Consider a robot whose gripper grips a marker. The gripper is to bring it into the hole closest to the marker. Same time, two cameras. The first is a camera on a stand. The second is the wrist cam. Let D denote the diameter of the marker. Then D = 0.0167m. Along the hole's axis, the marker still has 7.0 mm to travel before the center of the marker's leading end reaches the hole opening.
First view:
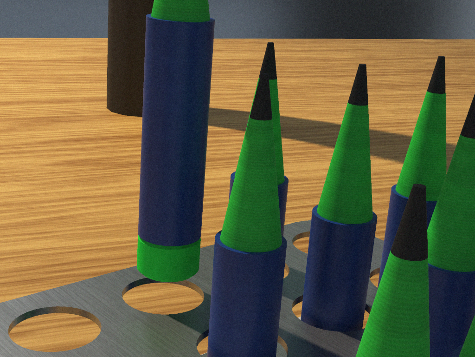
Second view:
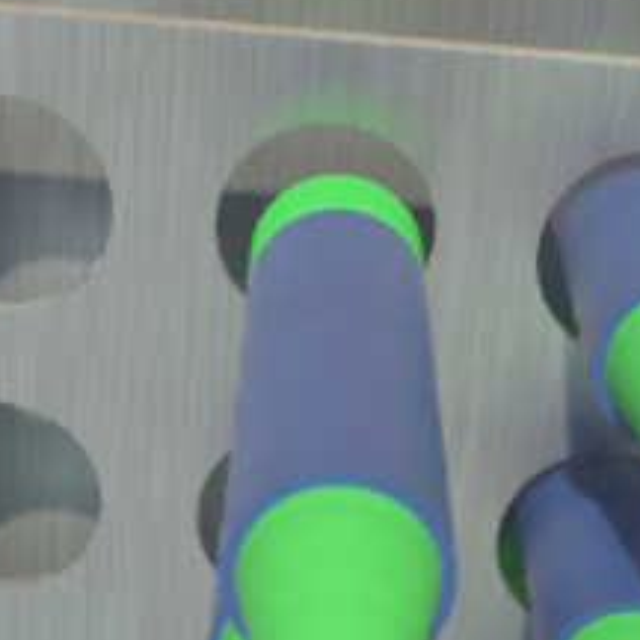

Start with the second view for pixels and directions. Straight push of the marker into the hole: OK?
Yes. It's lined up and straight, so guide it straight in.
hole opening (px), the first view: [163, 294]
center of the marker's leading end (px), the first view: [167, 270]
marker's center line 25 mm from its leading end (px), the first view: [172, 182]
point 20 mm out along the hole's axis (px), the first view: [166, 225]
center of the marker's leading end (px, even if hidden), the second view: [336, 255]
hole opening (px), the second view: [325, 231]
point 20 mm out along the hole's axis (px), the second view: [323, 302]
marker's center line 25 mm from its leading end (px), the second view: [337, 352]
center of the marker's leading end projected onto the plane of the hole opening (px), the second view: [337, 232]
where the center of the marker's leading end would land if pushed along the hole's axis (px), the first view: [166, 293]
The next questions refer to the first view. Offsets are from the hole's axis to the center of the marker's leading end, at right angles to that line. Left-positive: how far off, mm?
-0.9 mm
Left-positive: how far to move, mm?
0.9 mm
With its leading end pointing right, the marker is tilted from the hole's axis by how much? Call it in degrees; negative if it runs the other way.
0
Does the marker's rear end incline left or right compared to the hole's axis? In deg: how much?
0°
